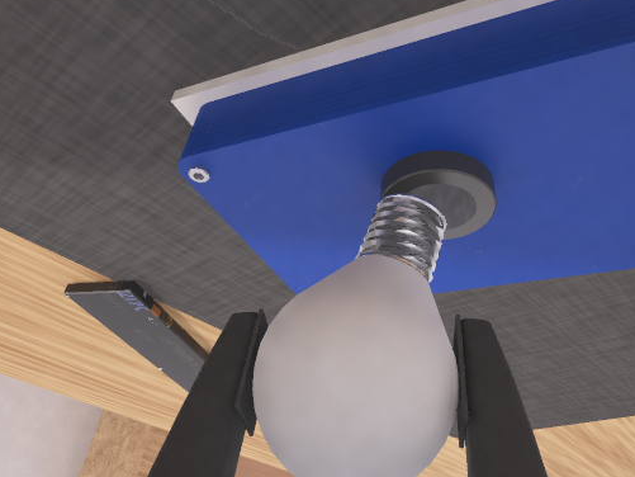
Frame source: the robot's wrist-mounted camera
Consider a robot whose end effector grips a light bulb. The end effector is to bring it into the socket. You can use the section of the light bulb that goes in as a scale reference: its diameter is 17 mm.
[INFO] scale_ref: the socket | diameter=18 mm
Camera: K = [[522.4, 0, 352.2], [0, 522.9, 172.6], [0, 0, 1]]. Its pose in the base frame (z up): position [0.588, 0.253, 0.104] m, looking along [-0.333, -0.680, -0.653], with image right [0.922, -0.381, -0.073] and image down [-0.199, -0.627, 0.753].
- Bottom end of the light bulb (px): [412, 214]
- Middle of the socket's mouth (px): [437, 208]
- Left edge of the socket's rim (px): [398, 208]
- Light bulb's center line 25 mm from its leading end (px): [378, 311]
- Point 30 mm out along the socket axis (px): [442, 331]
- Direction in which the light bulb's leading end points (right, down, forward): [0.34, -0.74, 0.58]
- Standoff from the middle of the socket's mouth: 2 mm
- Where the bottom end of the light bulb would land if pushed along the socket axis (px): [412, 207]
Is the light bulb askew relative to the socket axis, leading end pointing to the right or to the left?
Right
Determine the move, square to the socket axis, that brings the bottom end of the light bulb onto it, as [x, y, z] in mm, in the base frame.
[5.4, -2.2, 0.0]
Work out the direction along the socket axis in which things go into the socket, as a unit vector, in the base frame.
[0.00, 0.00, -1.00]
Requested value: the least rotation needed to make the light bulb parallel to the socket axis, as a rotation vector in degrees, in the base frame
[4, 15, 0]
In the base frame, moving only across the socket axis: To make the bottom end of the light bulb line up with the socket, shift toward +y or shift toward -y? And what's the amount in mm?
2 mm -y
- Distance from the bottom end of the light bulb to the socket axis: 6 mm
